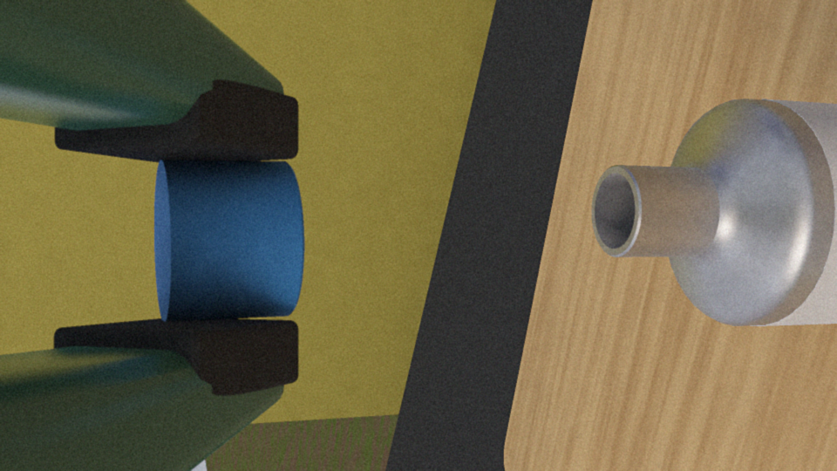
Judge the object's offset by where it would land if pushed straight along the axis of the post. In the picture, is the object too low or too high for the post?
It's too low in the picture.
